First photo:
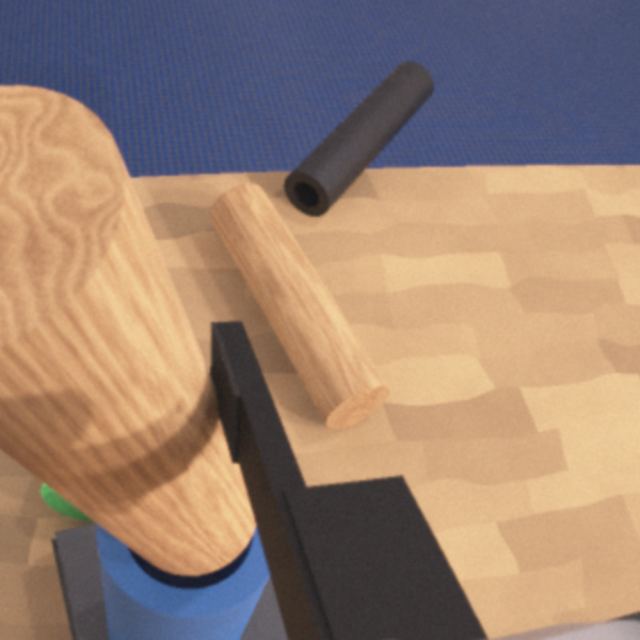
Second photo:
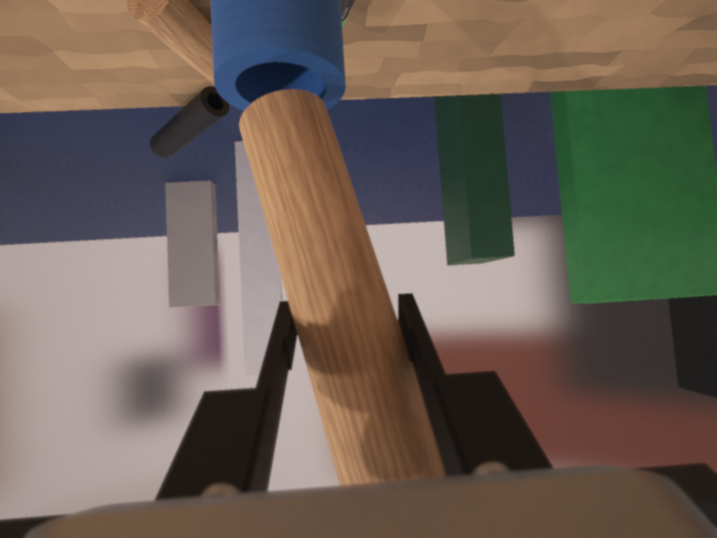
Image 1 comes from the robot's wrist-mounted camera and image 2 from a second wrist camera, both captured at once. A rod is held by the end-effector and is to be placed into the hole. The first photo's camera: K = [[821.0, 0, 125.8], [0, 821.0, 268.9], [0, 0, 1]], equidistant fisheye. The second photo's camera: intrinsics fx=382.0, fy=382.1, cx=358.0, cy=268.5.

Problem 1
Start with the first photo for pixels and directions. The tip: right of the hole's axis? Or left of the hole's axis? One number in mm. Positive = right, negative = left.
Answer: 0

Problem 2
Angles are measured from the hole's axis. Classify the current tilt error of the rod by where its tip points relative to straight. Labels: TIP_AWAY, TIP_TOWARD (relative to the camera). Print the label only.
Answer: TIP_AWAY

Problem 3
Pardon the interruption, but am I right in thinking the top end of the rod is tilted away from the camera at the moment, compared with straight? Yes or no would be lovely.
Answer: No

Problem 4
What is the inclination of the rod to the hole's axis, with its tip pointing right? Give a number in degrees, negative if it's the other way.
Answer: 11
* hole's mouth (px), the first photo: (189, 528)
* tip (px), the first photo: (191, 509)
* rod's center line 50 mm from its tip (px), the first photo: (142, 446)
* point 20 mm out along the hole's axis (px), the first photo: (194, 494)
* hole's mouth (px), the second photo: (282, 89)
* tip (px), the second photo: (284, 120)
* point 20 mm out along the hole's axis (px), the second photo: (284, 145)
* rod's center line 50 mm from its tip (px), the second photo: (325, 255)
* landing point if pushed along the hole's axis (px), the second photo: (282, 89)
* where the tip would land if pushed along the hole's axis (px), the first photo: (188, 527)
